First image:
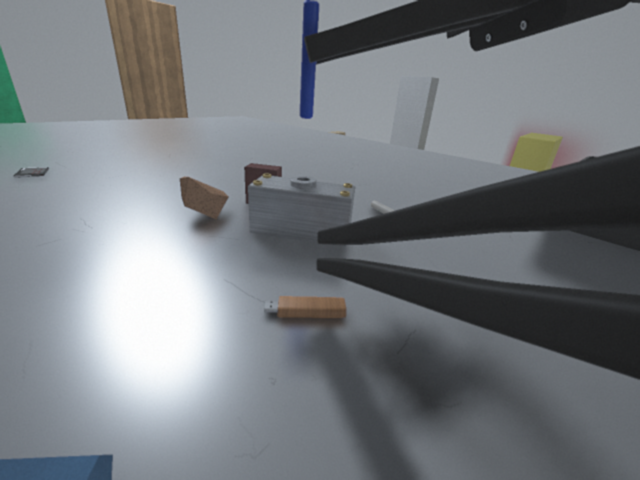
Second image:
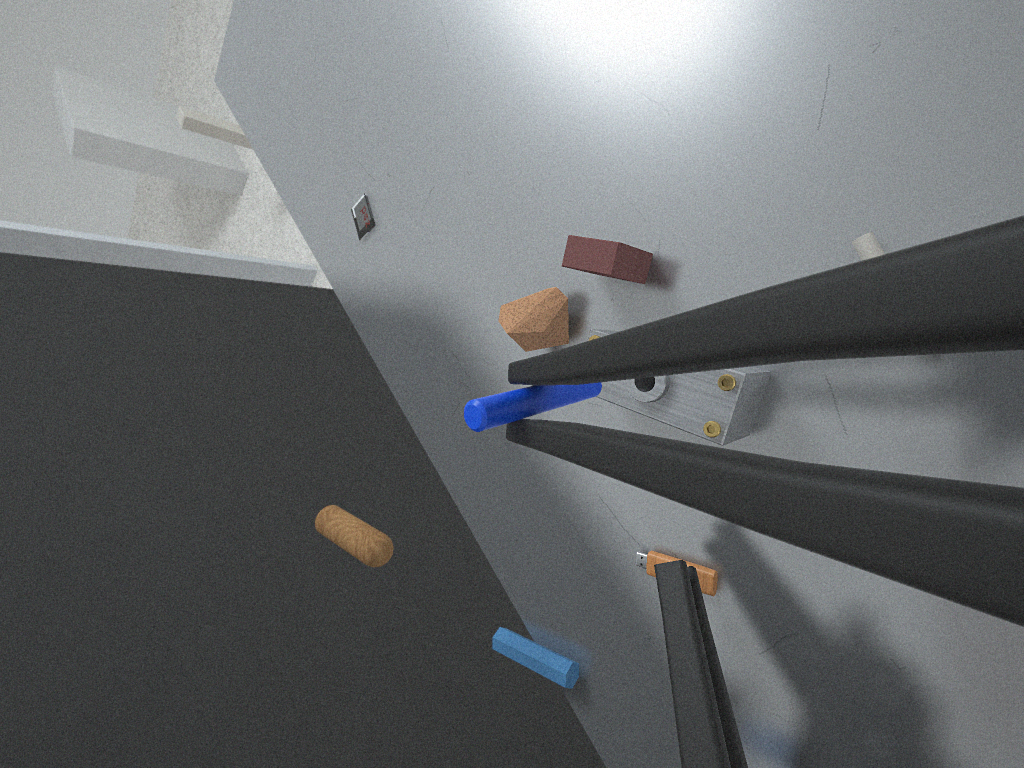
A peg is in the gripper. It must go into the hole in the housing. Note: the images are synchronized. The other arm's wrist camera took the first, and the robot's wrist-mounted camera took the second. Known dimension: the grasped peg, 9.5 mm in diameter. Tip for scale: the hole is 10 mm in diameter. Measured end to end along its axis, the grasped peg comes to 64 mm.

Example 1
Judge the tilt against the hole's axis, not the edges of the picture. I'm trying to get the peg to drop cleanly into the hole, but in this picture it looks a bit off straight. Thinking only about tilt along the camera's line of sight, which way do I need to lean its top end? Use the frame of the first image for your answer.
Away from the camera
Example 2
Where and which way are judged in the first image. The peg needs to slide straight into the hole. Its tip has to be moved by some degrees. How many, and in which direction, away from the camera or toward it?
6 degrees, toward the camera.
